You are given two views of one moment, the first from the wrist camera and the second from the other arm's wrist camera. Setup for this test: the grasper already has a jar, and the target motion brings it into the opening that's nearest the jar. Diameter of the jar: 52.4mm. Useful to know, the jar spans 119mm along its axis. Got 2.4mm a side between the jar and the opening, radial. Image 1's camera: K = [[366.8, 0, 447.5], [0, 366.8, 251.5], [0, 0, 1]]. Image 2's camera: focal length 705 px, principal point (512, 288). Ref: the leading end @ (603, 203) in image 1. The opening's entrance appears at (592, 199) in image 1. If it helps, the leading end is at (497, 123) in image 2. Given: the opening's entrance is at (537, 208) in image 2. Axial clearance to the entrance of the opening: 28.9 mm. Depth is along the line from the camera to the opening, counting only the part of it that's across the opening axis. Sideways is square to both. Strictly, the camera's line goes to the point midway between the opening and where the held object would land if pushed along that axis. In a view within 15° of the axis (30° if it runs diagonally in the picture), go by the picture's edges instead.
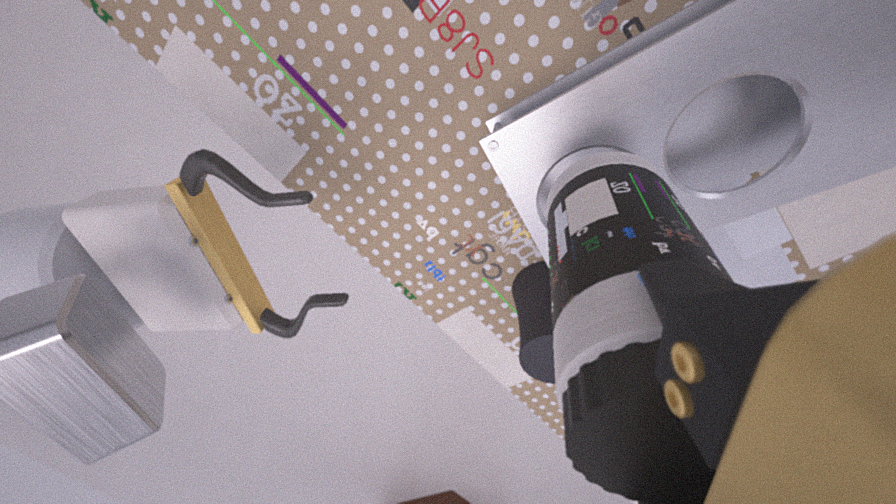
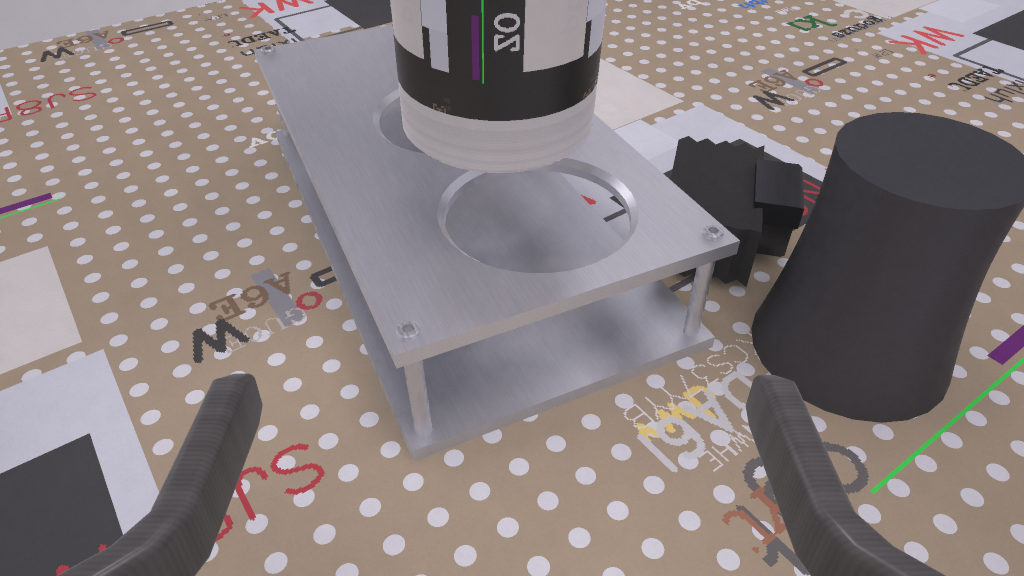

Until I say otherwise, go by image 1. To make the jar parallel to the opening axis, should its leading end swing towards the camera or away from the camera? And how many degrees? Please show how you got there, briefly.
If it were straight, the jar would be seen about 28° from end-on
It's seen about 29° from end-on
Its tail end leans 29 - 28 = 1° away from the camera, so its leading end points towards the camera
=> 1° away
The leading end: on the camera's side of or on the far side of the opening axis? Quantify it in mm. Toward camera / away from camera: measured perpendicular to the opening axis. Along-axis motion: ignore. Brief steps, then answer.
Image 1: leading end at (603, 203), opening at (592, 199)
Image 2: leading end at (497, 123), opening at (537, 208)
Let g be the gap along the axis, d the offset away from image 1's camera, and s the offset to the right in image 1
s ≈ 4.1 mm
In image 1 it looks 3.6 mm out along the axis: 0.46 g + 0.89 d - 0.02 s = 3.6
In image 2 it looks 23.1 mm out along the axis: 0.81 g + 0.24 d + 0.53 s = 23.1
Solving: g = 29.1 mm, d = -10.9 mm
=> 10.9 mm to the camera's side
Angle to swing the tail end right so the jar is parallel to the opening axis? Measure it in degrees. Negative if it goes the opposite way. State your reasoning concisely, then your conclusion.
Leading end at (603, 203)
50 mm back along its center line: (623, 267)
If it were straight, that would be at (627, 263)
The difference has a component of 4.9 px left
At about 3.0 px/mm, that's 4.9 / 3.0 = 1.6 mm
Its tail end leans asin(1.6 / 50) = 2° that way, so its leading end points right
=> +2
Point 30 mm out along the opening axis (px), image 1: (601, 225)
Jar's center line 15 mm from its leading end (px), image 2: (498, 73)
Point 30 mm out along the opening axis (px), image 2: (538, 119)
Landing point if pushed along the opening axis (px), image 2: (500, 208)
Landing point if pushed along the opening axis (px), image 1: (593, 180)
